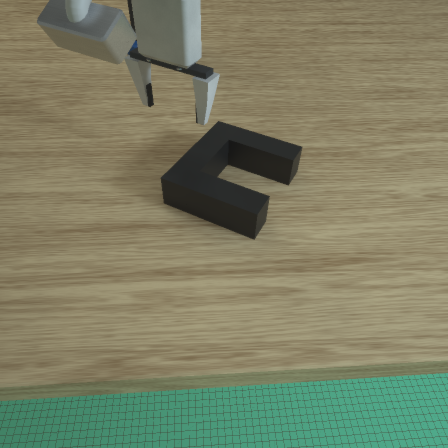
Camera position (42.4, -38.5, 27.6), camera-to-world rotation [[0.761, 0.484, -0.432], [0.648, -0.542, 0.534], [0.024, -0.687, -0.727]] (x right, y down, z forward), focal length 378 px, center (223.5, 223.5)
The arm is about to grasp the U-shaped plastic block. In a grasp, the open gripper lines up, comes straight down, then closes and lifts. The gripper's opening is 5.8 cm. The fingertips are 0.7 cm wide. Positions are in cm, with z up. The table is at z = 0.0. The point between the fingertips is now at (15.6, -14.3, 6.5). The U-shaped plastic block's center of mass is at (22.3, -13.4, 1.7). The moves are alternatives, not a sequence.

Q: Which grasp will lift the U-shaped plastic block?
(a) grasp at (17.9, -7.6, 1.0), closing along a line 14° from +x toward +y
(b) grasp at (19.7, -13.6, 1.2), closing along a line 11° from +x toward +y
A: (b)
